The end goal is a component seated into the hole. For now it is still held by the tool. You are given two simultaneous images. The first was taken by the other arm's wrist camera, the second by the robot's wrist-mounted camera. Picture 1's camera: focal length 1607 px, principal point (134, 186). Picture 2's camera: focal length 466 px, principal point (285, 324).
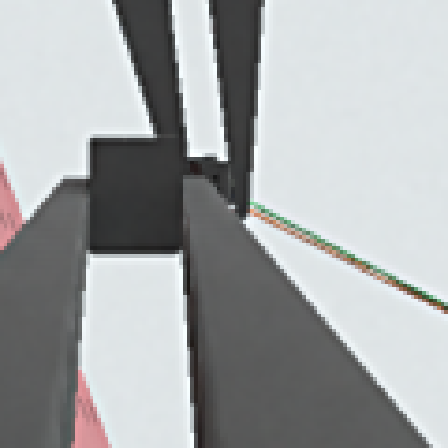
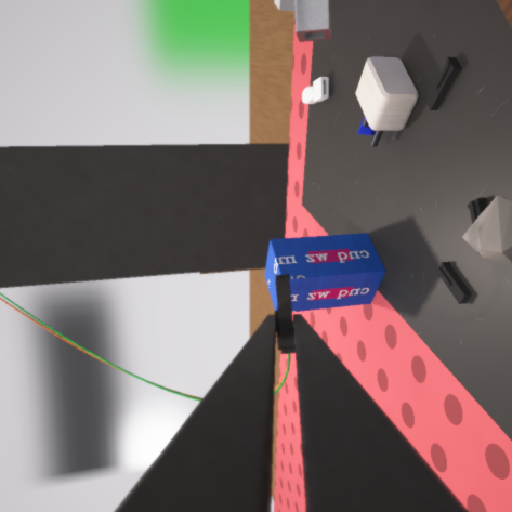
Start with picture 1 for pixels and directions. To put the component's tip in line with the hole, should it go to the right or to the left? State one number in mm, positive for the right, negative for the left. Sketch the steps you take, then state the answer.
Leading end at (216, 184), hole at (134, 189)
Gap along the axis ≈ 67.9 mm
Pushed straight in, it lands at (246, 199)
Its miss has a component of 112.2 px to the right
Scale that way ≈ 8.82 px/mm
Offset = 112.2 / 8.82 = 12.7 mm
So: -12.7
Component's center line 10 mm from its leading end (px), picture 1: (211, 182)
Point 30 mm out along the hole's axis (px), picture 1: (134, 182)
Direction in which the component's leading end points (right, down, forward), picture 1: [0.04, 0.03, -1.00]
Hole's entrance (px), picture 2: (314, 35)
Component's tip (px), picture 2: (282, 276)
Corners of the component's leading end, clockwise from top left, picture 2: (275, 274), (288, 273), (289, 278), (275, 279)
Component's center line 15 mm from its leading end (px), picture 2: (286, 319)
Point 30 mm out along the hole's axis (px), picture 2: (317, 151)
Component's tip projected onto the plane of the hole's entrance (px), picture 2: (269, 40)
